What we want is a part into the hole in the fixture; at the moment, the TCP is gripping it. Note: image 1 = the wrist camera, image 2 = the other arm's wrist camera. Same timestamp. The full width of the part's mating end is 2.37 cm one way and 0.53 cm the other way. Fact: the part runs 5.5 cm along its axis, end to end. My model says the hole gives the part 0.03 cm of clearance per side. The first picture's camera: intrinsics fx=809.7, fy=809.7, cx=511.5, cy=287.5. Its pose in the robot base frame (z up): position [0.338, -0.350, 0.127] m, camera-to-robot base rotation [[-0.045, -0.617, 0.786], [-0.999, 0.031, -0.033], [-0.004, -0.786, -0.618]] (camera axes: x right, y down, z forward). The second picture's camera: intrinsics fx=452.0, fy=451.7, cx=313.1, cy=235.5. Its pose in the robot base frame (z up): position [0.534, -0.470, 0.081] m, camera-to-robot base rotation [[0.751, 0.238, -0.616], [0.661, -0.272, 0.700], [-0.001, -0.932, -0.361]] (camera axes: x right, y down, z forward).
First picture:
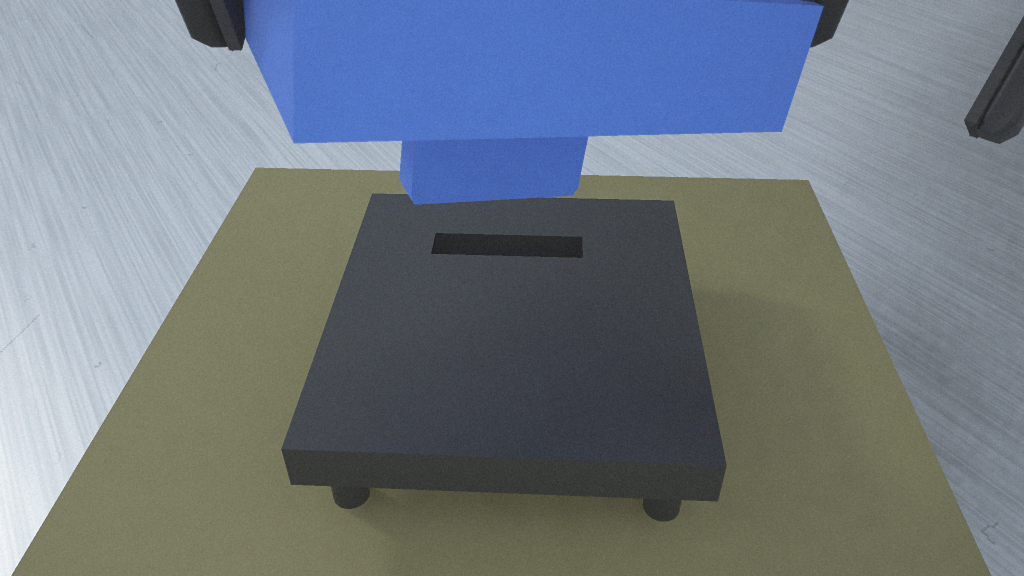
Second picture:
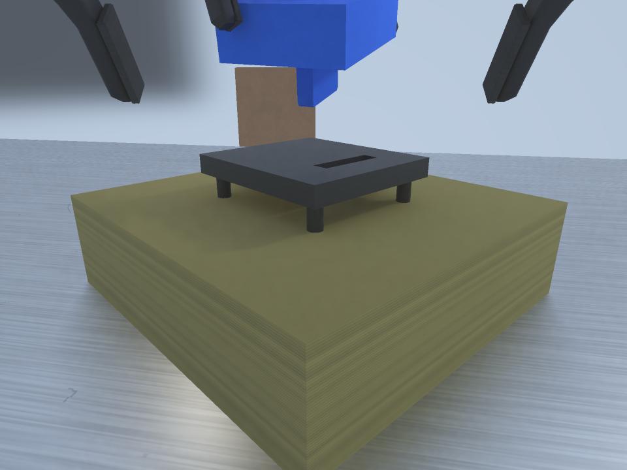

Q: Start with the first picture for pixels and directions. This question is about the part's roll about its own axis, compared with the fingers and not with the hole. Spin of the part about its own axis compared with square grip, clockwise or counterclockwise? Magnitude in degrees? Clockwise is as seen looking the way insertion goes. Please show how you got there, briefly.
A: Across its leading end, its midline runs from (408, 195) to (564, 187)
Square in the fingers, that would run from (405, 180) to (572, 202)
So it's rolled about 23° counterclockwise
Answer: counterclockwise, 23°

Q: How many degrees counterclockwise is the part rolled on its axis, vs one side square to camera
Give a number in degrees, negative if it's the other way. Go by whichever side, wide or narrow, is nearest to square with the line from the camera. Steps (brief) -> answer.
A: Across its leading end, its midline runs from (408, 195) to (564, 187)
Square to the camera, that would run from (406, 179) to (572, 203)
So it's rolled about 25° counterclockwise
Answer: +25

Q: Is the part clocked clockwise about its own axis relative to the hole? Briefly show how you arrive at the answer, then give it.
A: Across its leading end, its midline runs from (408, 195) to (564, 187)
Matched to the hole, that would run from (406, 179) to (572, 203)
So it's rolled about 25° counterclockwise
Answer: no

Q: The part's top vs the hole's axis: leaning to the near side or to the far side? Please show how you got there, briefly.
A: If it were straight, the part would be seen about 59° from end-on
It's seen about 65° from end-on
Its top leans 65 - 59 = 6° to the far side, so its leading end points to the near side
Answer: far side

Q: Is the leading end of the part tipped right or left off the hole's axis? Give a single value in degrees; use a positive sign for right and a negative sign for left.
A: -8

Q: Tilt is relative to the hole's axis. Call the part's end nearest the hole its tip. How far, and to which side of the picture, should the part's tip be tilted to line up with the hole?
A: 8° to the right

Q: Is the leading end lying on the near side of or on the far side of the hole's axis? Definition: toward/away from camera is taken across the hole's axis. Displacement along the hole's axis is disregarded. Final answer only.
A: near side

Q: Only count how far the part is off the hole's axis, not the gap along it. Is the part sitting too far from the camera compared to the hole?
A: No

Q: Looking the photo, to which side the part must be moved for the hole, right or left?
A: Right

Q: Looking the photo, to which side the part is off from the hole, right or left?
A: Left
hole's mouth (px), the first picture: (507, 245)
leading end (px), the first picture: (489, 191)
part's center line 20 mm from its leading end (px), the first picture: (510, 42)
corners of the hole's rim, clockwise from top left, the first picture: (435, 233), (582, 236), (582, 257), (430, 253)
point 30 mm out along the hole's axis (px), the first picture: (506, 69)
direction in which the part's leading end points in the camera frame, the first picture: [-0.14, 0.84, 0.52]
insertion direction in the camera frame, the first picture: [0.00, 0.79, 0.62]
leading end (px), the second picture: (318, 97)
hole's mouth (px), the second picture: (346, 161)
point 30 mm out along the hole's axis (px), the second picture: (349, 62)
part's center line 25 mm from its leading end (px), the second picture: (317, 14)
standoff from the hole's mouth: 19.0 mm
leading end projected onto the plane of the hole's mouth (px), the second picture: (318, 154)
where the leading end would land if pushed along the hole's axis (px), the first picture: (492, 301)

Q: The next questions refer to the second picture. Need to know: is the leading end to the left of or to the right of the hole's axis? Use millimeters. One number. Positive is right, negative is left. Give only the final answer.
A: -9.4

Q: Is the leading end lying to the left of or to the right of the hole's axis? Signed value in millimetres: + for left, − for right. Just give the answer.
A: +9.4
